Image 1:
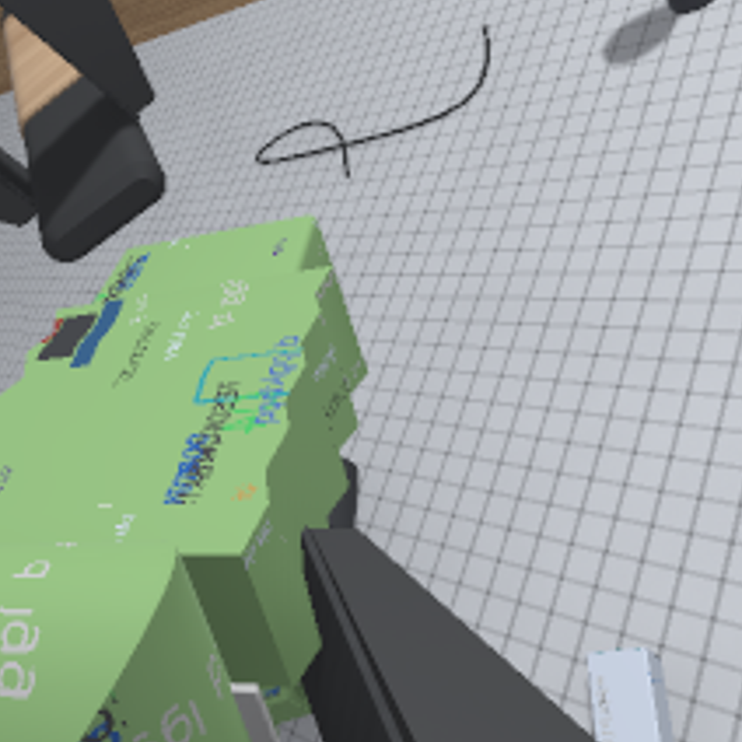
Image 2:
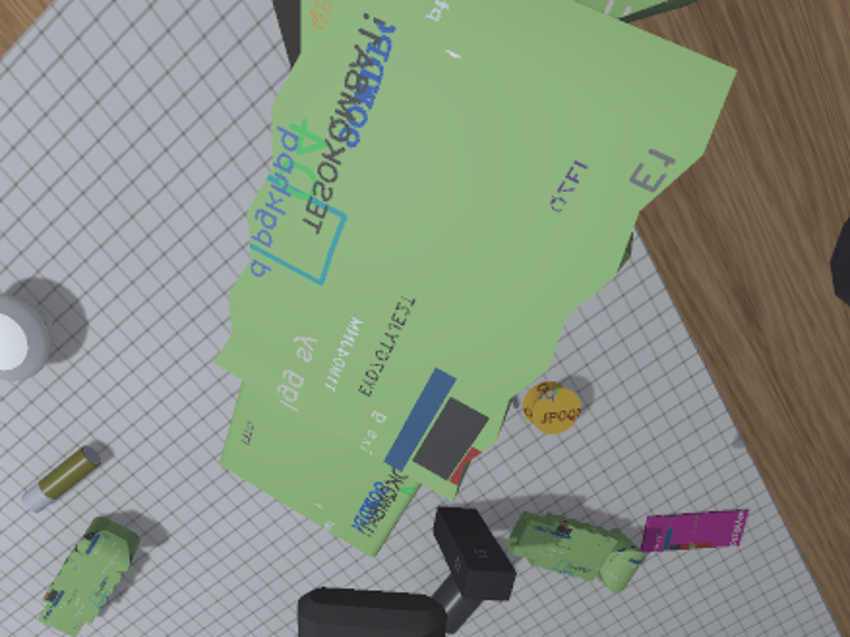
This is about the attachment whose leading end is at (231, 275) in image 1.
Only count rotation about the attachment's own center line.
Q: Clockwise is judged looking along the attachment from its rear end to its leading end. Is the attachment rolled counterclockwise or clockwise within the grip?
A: Counterclockwise
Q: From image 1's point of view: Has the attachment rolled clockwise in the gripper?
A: No
